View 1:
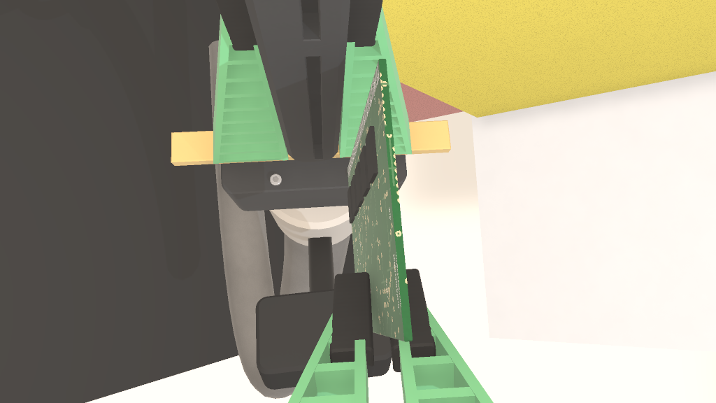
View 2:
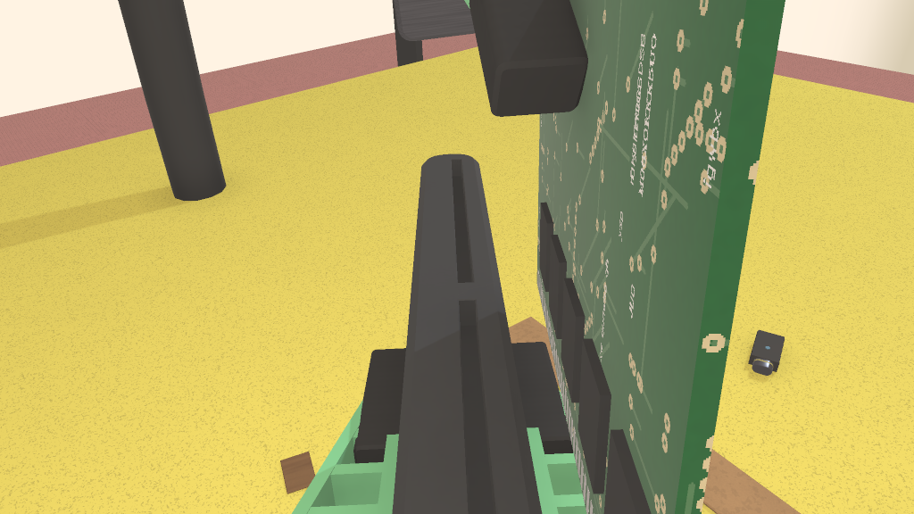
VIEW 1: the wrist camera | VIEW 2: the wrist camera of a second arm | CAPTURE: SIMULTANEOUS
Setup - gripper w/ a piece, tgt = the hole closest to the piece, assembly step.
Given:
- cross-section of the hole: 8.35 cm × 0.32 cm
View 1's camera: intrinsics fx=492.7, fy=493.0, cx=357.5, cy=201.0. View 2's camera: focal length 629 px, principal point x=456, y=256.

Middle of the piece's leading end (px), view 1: x=361, y=128
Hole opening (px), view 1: x=316, y=122
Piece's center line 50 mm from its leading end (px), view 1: x=375, y=302
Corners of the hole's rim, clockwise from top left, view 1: x=305, y=58, x=320, y=57, x=323, y=159, x=314, y=159
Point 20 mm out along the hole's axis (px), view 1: x=320, y=188
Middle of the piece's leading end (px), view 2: x=571, y=418
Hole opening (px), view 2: x=478, y=455
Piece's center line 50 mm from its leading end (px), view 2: x=590, y=29
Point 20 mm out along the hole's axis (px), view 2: x=474, y=329
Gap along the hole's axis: 3 mm
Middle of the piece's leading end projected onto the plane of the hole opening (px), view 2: x=570, y=437
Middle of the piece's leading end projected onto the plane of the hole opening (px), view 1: x=360, y=117

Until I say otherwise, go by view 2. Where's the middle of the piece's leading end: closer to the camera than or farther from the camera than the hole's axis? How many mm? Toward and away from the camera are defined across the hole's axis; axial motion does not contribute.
Farther, 4 mm

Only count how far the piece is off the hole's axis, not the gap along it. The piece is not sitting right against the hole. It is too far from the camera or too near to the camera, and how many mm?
Too far from the camera, by 4 mm.

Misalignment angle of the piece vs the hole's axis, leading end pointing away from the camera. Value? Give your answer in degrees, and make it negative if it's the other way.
-2

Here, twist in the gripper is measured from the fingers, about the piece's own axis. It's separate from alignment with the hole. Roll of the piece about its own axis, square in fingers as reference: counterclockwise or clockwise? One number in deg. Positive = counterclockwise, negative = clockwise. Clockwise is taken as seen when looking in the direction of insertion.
-8

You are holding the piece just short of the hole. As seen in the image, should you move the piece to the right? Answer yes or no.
No

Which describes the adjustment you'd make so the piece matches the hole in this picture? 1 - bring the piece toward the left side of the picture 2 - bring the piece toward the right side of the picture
1

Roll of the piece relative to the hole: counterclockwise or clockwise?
Clockwise

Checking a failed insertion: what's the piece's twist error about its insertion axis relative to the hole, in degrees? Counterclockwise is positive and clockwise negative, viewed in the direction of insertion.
-2°

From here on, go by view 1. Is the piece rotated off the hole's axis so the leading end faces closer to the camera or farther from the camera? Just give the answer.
Farther
